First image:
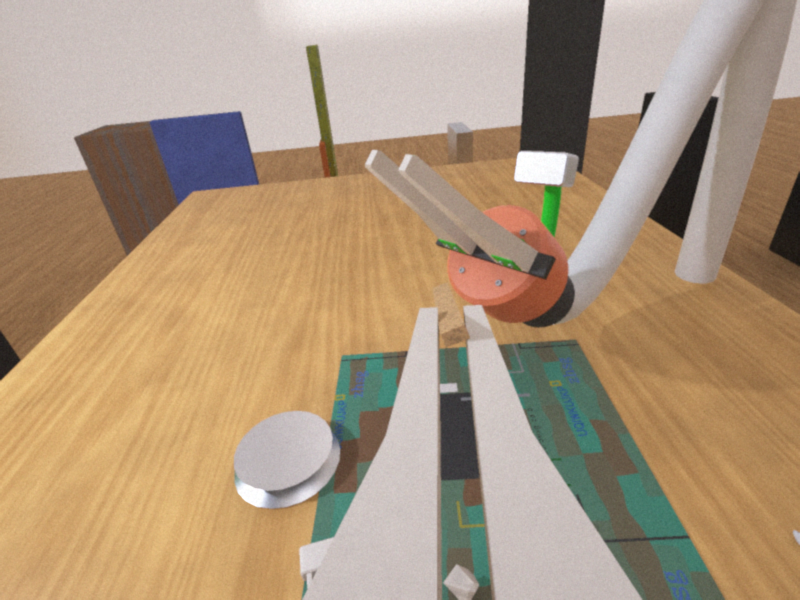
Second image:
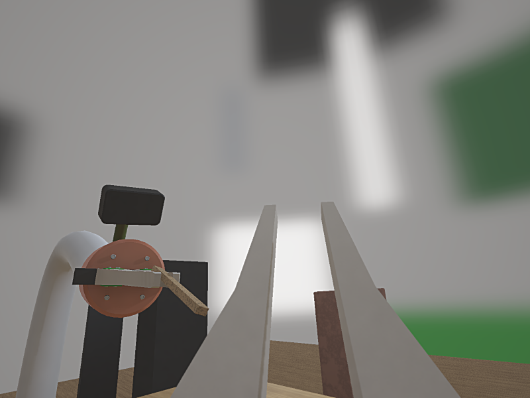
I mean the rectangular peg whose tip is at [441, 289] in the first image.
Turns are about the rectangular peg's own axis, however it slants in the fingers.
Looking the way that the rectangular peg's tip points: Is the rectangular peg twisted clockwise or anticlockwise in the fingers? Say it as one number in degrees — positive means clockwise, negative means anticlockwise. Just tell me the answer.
-18
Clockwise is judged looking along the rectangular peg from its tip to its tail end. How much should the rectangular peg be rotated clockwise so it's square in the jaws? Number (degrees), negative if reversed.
-18
